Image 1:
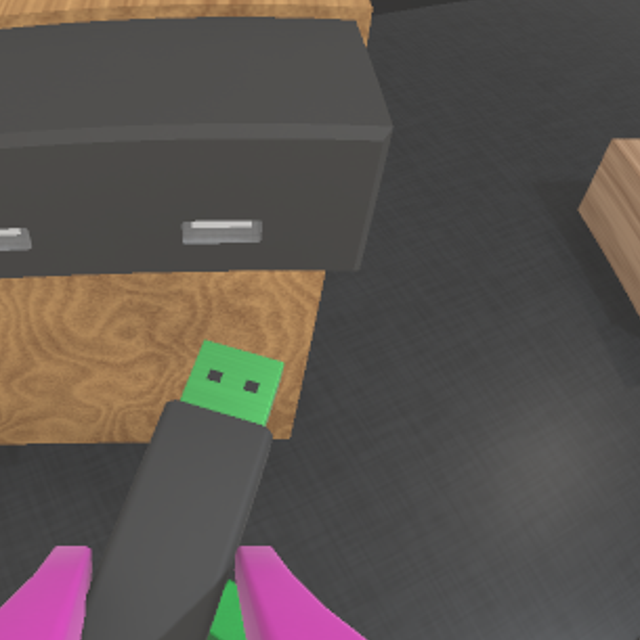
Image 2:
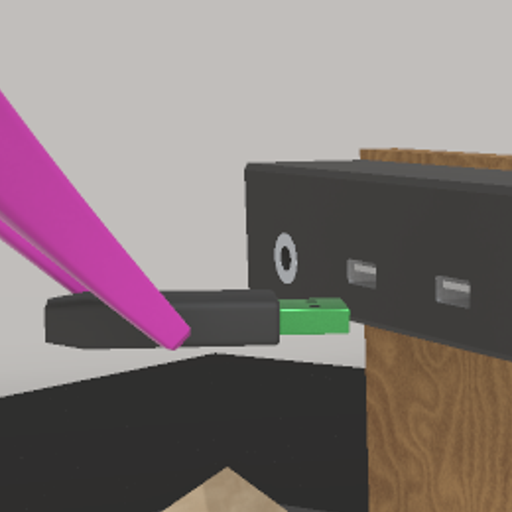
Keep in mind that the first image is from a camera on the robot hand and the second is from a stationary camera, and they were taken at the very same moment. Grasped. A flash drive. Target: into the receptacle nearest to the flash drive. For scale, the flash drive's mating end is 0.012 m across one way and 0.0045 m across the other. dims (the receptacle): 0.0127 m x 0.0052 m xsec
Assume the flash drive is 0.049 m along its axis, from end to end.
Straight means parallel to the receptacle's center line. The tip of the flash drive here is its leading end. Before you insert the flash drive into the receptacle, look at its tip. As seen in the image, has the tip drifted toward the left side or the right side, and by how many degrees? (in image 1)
The right side, 19 degrees
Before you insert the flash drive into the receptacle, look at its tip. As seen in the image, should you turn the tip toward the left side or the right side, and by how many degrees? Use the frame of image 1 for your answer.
The left side, 19 degrees
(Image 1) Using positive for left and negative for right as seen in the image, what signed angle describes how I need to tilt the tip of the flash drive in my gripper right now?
19°
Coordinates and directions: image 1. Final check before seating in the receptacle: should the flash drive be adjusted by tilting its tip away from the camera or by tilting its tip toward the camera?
It should be adjusted by tilting its tip 4° toward the camera.
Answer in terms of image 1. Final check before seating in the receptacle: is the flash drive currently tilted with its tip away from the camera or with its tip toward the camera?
It is tilted with its tip 4° away from the camera.
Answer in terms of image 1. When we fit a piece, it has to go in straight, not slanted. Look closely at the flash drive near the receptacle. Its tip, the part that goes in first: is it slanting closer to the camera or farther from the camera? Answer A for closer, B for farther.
B
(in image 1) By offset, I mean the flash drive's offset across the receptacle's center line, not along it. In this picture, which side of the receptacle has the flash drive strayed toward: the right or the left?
It has strayed toward the right.
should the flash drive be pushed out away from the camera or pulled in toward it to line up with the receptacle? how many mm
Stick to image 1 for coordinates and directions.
pulled in toward the camera, 2 mm
